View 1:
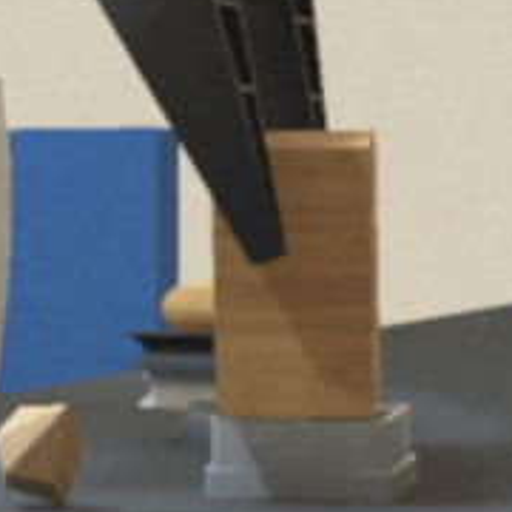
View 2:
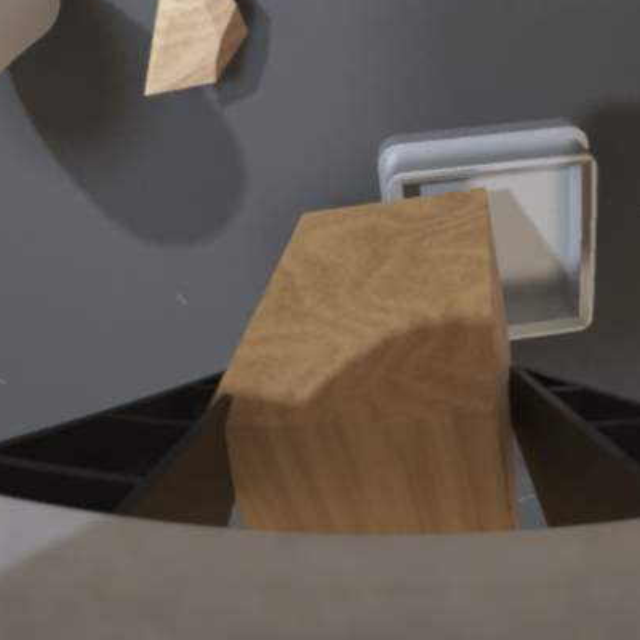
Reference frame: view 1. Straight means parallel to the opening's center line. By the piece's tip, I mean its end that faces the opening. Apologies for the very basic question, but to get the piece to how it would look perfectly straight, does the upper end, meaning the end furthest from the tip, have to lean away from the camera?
Yes

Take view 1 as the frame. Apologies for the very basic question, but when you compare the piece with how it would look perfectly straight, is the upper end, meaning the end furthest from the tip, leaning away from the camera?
No

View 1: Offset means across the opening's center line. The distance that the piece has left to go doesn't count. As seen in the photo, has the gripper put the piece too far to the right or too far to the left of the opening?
It has put it too far to the left.

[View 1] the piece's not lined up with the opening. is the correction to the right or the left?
to the right

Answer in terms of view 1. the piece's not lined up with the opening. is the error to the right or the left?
to the left

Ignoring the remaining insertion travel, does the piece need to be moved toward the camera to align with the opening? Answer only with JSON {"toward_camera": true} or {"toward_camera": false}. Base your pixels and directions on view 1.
{"toward_camera": false}
